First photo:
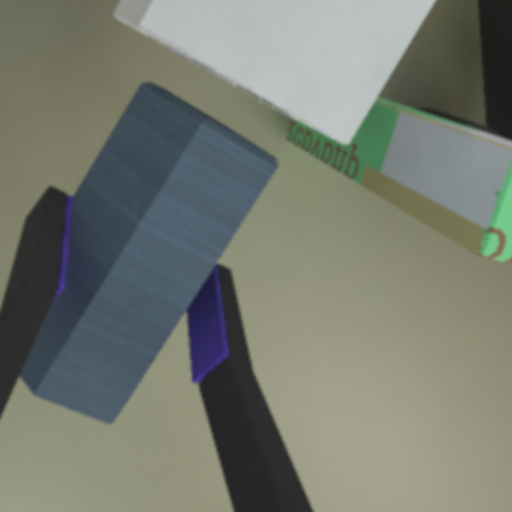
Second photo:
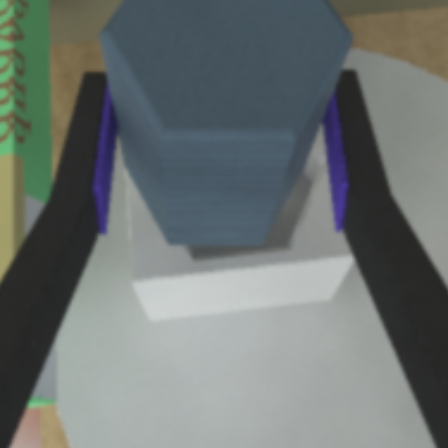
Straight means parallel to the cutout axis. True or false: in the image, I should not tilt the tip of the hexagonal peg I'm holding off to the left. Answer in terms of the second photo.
True
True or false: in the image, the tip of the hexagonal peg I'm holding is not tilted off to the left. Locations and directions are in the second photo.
False
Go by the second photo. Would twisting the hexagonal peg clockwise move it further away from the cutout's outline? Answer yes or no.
Yes
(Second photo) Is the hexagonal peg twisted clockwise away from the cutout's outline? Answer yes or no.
Yes
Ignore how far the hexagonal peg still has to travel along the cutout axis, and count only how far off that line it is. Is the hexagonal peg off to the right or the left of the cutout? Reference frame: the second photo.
It's off to the left.
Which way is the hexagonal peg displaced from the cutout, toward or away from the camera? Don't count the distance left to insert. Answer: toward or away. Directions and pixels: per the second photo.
toward
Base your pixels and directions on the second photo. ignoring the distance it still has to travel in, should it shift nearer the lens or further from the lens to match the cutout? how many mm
further from the lens, 1.4 mm
